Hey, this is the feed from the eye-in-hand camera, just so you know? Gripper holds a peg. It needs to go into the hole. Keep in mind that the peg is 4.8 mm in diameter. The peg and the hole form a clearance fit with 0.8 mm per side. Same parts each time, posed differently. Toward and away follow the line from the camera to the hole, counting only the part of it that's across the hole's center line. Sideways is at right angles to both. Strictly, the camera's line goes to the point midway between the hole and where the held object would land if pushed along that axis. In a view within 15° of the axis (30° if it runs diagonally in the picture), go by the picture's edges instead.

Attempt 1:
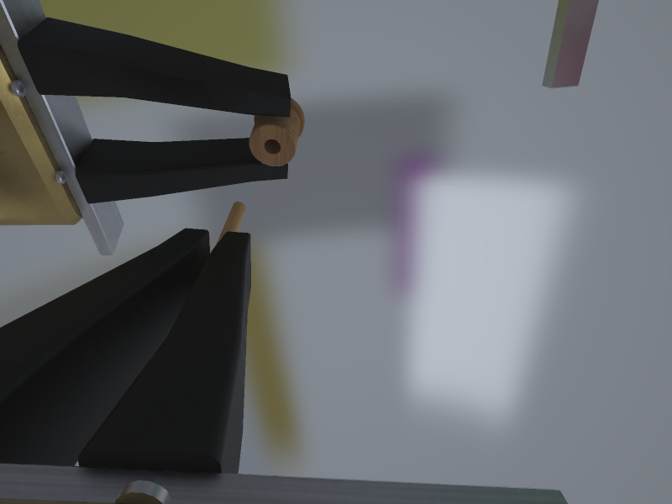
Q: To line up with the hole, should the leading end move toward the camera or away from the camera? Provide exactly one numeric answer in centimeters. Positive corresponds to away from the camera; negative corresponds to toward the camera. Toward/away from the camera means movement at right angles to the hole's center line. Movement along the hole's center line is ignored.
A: -1.71

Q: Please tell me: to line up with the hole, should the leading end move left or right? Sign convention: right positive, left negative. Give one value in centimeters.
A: 0.55

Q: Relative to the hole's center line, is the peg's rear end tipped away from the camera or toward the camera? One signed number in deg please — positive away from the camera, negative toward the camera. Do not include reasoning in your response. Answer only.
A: -2

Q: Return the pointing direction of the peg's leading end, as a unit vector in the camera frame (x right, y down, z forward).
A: [0.05, -0.68, 0.73]

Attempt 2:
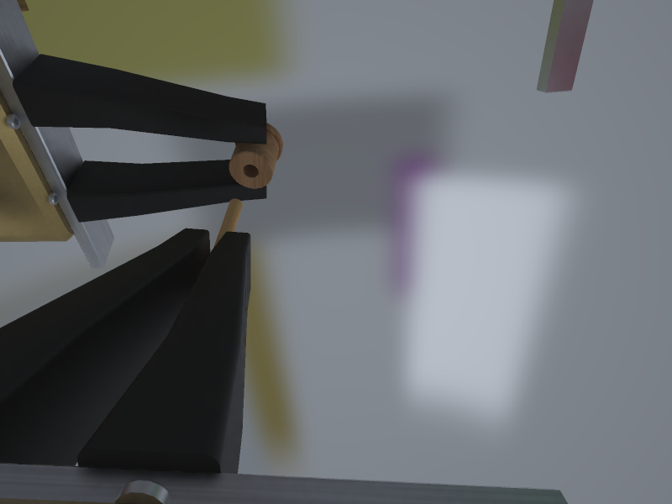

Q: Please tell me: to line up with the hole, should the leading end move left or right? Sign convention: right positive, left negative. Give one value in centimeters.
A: 0.15

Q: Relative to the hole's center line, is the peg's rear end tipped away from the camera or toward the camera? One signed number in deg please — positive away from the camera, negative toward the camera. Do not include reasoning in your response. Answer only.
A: 0

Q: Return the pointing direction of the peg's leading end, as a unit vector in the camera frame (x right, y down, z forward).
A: [0.02, -0.72, 0.69]

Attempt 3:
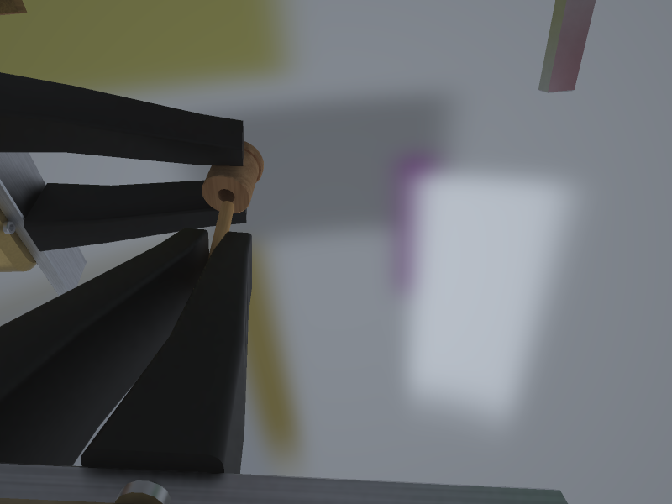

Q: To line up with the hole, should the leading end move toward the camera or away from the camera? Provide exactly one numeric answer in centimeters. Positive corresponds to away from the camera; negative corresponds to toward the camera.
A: -0.16

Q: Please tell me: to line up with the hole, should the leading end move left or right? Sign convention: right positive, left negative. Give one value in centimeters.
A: -0.17

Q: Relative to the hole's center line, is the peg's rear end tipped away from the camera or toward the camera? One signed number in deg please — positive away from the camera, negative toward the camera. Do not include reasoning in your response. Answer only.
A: -5

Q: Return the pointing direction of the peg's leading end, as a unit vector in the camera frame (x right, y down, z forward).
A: [-0.07, -0.69, 0.72]

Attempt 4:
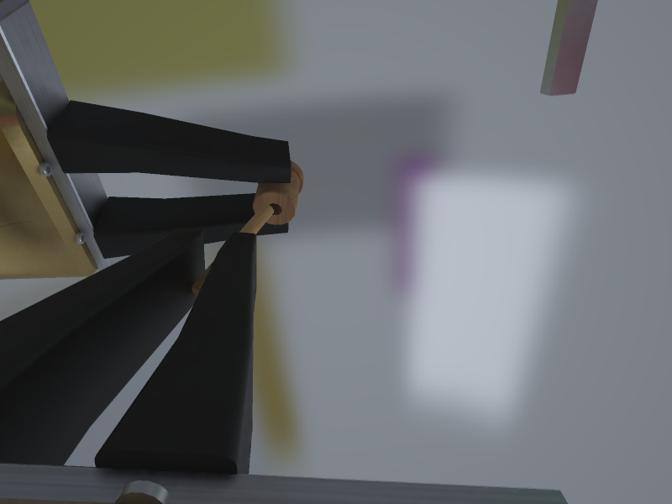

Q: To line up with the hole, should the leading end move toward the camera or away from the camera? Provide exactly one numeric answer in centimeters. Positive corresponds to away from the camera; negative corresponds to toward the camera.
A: 1.19

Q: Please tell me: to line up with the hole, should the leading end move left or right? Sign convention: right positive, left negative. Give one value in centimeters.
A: 0.22

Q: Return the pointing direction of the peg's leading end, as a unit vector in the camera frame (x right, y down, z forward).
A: [0.37, -0.65, 0.66]

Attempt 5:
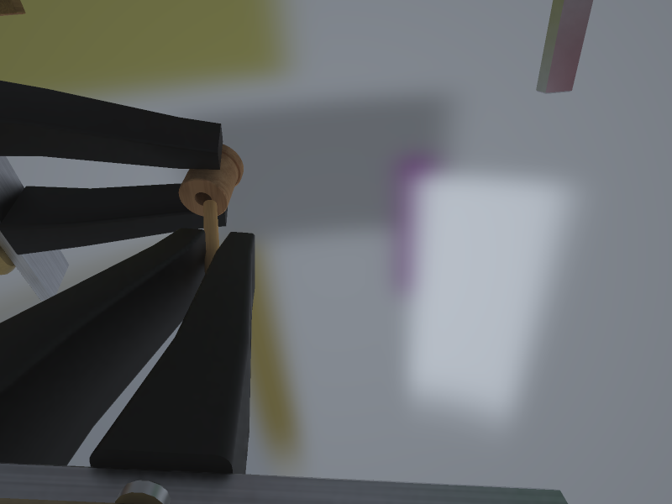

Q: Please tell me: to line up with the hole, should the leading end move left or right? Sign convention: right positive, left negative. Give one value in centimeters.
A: -0.29

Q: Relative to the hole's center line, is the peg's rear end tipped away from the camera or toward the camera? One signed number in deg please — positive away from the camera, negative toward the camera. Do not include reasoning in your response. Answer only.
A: -8

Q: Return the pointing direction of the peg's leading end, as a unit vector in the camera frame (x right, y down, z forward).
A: [-0.25, -0.70, 0.67]

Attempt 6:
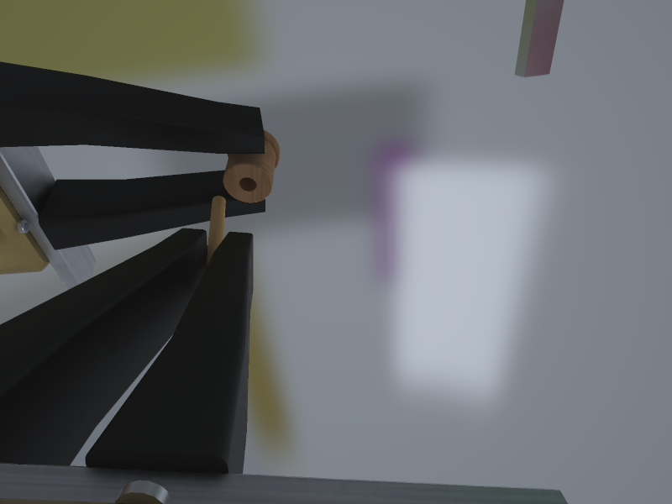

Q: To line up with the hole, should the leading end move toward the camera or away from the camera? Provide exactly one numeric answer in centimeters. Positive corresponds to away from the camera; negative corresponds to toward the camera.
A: -0.69

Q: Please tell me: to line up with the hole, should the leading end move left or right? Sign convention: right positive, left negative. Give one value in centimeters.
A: 0.88

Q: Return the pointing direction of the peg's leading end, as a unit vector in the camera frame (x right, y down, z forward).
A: [-0.15, -0.75, 0.65]
